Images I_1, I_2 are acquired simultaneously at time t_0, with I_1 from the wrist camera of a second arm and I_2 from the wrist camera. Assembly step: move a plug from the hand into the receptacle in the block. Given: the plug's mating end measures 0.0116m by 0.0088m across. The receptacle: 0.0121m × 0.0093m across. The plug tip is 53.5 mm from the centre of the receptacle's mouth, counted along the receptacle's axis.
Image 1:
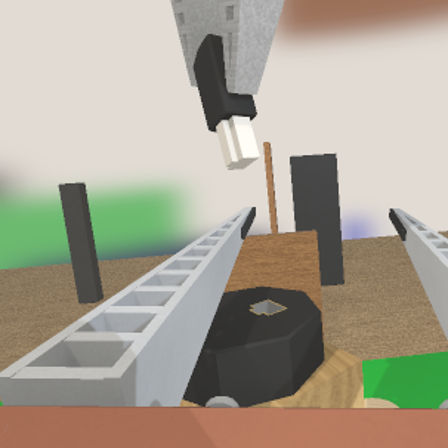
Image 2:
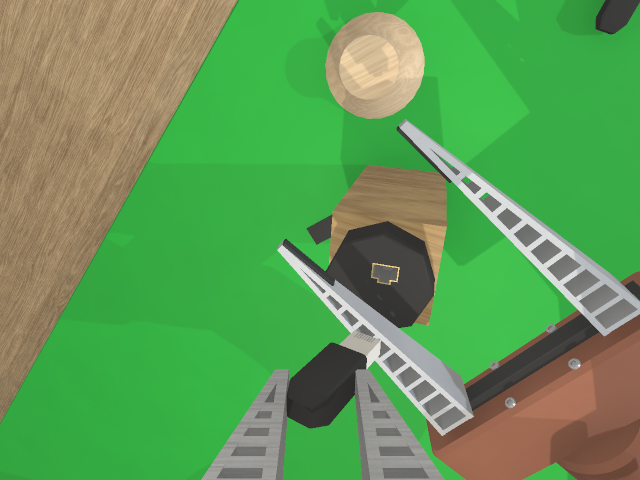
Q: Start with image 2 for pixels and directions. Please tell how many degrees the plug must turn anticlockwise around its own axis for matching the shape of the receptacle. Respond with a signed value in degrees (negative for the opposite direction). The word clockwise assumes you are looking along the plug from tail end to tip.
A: -3

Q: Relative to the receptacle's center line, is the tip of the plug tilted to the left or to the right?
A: right

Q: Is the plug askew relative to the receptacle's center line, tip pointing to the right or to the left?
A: right

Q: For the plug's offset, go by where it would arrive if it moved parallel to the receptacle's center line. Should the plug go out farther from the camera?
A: No

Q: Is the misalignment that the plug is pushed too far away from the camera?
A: Yes
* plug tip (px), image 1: (243, 163)
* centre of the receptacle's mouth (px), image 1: (268, 307)
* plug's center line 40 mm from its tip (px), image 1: (216, 58)
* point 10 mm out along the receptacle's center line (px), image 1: (265, 281)
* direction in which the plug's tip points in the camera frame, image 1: [0.26, 0.96, -0.11]
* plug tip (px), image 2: (367, 342)
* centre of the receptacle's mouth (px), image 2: (385, 272)
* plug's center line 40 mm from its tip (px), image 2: (308, 402)
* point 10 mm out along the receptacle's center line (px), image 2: (382, 281)
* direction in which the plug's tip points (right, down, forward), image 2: [0.55, -0.30, 0.78]
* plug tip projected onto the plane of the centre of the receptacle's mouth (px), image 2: (384, 280)
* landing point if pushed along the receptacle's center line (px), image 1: (257, 311)

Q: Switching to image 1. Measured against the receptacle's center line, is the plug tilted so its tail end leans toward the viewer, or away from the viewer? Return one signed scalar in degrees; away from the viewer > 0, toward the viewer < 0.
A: +16

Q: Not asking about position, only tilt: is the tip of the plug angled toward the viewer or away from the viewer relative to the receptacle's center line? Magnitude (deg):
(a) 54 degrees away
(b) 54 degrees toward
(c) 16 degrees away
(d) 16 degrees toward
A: d

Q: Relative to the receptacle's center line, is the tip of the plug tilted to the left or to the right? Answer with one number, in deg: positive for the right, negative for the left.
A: +9

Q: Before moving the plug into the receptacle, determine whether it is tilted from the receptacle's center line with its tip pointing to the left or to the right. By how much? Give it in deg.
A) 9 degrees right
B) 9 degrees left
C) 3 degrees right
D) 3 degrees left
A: A

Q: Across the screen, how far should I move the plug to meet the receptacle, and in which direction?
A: 3.9 mm to the right
